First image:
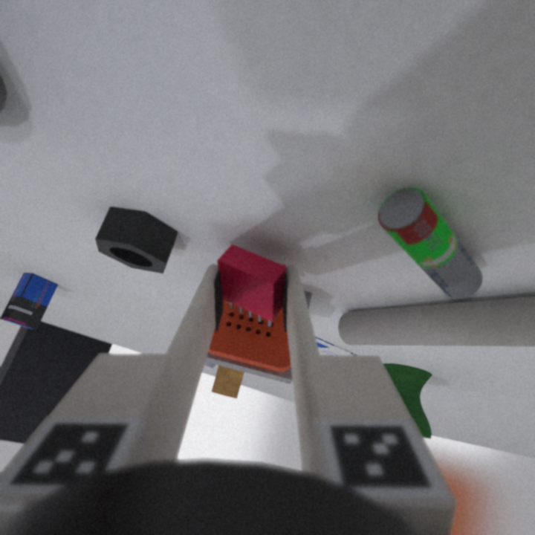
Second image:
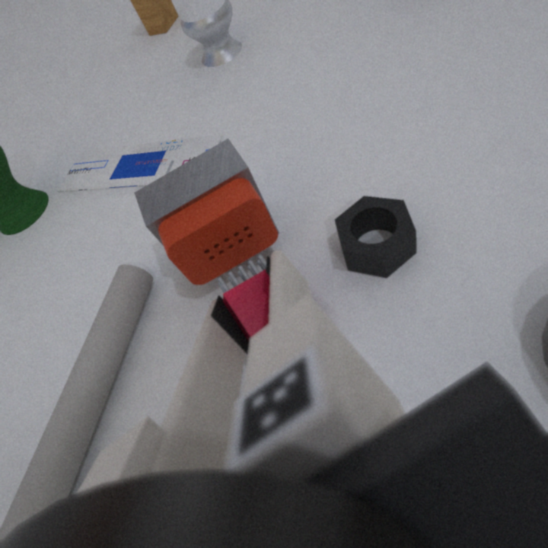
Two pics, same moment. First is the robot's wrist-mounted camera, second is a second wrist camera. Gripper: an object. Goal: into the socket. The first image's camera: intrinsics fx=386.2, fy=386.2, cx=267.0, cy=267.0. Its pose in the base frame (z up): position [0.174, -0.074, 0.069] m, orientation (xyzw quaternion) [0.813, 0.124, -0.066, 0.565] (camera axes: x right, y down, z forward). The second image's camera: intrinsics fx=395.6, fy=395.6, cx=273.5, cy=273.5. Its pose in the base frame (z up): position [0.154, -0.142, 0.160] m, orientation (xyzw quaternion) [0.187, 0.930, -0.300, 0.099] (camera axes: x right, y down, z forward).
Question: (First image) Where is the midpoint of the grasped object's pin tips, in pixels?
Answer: (253, 311)
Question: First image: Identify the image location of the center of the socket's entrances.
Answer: (249, 323)
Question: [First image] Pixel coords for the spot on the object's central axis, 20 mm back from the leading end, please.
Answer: (252, 284)
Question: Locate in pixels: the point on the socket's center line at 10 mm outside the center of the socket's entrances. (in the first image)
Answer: (248, 319)
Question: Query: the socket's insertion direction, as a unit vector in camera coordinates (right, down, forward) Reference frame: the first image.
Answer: [0.00, 0.36, 0.93]
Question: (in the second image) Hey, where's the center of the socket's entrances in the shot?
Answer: (229, 243)
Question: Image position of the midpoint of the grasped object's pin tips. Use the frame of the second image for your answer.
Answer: (239, 269)
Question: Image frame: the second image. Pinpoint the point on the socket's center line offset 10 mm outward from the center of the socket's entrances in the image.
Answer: (237, 258)
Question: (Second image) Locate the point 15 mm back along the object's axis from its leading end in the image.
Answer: (258, 296)
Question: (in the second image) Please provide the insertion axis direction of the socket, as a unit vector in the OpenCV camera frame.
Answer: [-0.41, -0.69, 0.60]
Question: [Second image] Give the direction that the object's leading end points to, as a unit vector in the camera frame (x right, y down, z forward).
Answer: [-0.55, -0.79, 0.27]
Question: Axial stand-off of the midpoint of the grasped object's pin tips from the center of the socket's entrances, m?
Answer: 0.013 m
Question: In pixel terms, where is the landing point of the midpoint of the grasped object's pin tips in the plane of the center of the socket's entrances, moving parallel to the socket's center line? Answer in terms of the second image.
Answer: (229, 249)
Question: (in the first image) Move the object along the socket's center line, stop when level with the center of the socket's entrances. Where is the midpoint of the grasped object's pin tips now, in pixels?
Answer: (254, 318)
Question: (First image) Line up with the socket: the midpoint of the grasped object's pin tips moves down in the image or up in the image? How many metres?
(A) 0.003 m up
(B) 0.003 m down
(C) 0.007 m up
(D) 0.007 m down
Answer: B
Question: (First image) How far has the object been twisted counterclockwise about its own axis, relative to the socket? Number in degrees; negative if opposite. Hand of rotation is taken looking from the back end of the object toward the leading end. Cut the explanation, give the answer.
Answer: -15
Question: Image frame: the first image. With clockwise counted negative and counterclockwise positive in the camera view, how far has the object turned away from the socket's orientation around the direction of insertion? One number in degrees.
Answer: -15°
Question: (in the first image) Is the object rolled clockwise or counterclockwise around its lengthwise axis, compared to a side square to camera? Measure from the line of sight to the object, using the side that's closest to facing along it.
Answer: clockwise
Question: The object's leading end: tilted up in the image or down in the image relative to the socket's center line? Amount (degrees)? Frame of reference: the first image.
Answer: 22° down
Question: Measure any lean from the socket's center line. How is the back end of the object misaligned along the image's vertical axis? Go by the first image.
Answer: Tilted up
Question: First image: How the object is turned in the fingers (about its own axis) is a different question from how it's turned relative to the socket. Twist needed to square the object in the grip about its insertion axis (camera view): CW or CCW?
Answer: CCW
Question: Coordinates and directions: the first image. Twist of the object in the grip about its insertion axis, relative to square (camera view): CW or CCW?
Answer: CW
